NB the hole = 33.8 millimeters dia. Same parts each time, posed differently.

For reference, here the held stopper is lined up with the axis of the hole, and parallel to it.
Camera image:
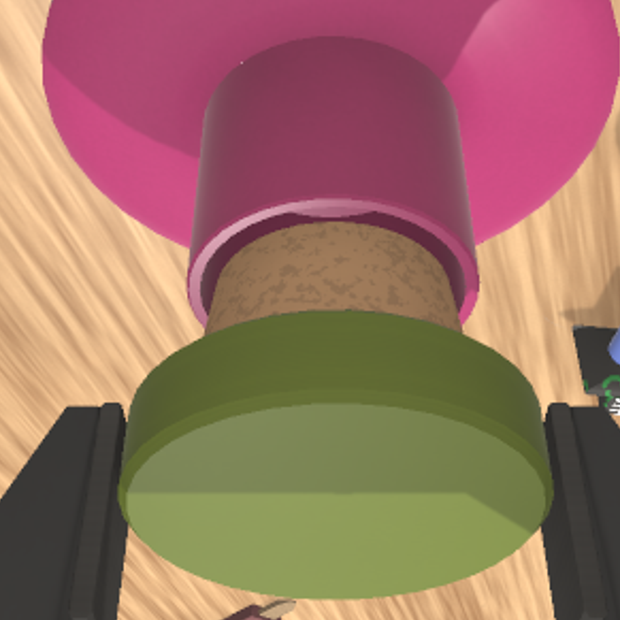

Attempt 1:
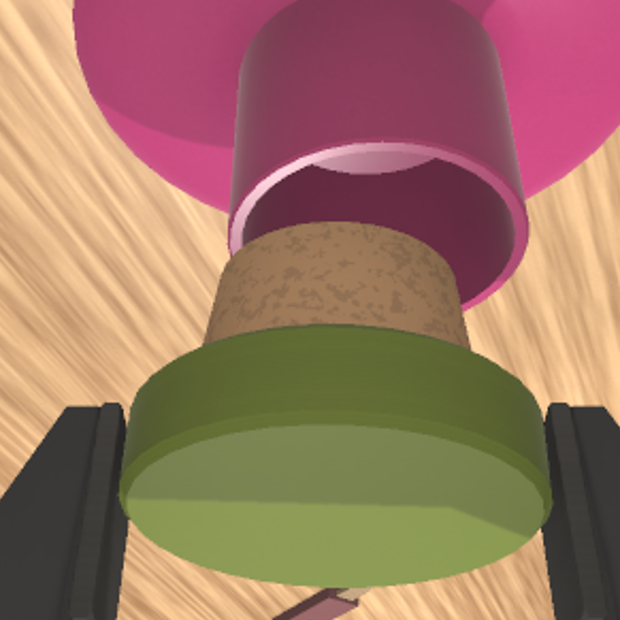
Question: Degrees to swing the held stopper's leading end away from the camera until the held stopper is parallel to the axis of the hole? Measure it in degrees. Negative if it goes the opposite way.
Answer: 4
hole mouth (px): (377, 246)
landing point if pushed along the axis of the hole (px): (337, 274)

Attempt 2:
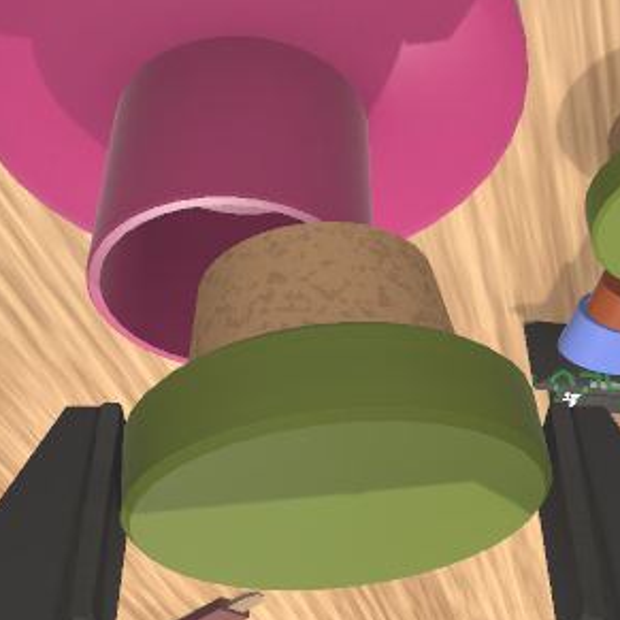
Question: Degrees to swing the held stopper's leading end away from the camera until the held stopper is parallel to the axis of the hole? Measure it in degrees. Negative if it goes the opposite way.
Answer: 4
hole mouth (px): (231, 291)
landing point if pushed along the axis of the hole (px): (316, 278)

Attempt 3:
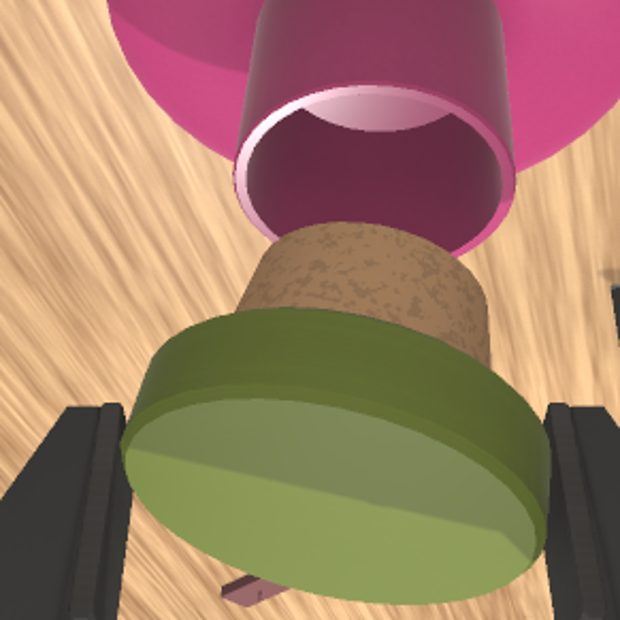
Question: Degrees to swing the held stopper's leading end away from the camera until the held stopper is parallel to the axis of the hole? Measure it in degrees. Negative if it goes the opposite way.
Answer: 0
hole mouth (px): (373, 188)
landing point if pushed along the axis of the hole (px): (373, 216)

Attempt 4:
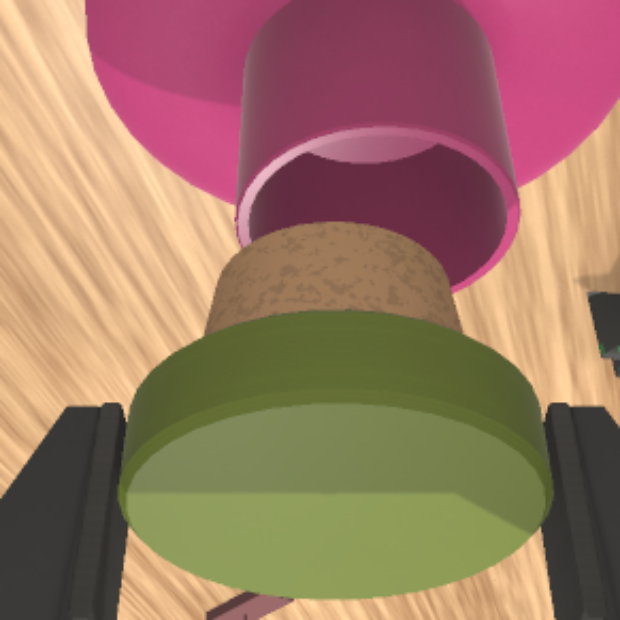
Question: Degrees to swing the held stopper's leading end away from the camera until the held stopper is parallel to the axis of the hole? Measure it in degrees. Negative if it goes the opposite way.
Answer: 0
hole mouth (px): (377, 227)
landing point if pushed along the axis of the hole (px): (331, 243)

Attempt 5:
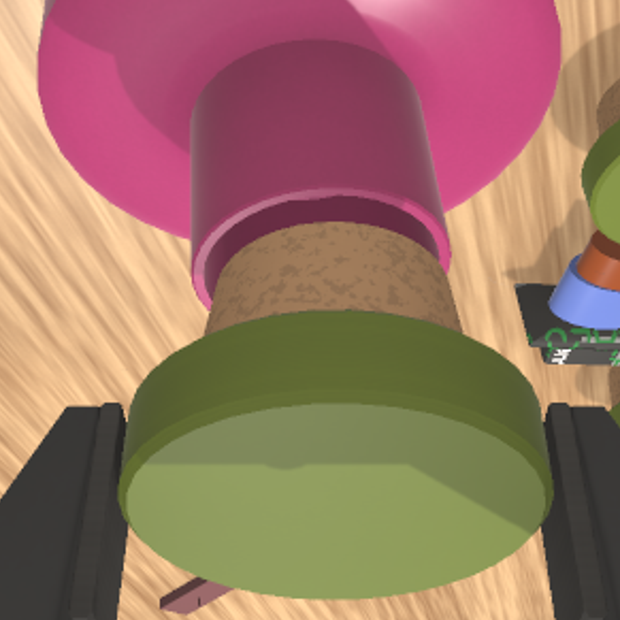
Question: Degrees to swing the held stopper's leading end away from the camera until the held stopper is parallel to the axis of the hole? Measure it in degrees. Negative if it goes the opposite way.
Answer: -2
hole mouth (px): (322, 272)
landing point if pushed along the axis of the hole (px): (324, 220)

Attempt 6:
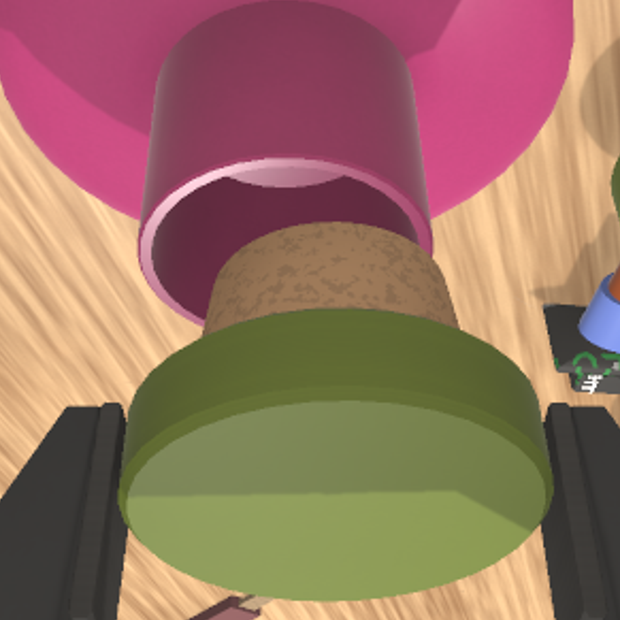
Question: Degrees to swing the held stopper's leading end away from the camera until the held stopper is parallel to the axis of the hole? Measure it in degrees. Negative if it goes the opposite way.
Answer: -1
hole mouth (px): (286, 259)
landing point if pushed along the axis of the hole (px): (328, 280)

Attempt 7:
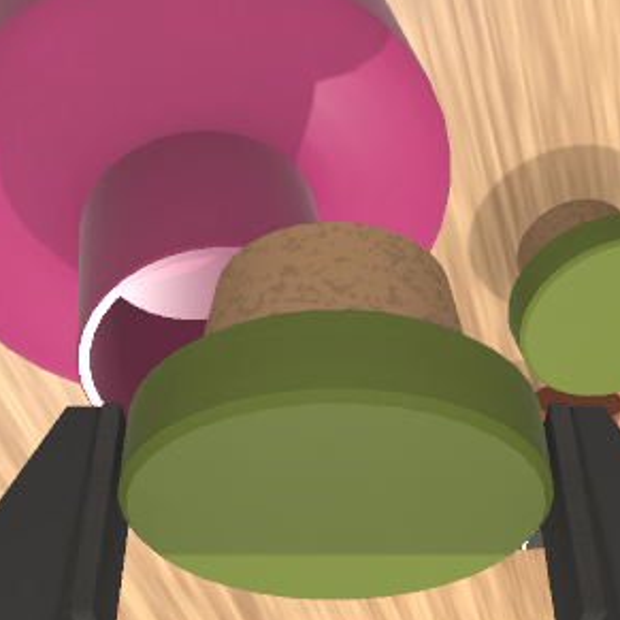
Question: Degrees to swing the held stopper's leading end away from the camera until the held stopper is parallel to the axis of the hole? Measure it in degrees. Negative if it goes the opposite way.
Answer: 13
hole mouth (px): (216, 356)
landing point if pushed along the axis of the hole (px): (325, 270)
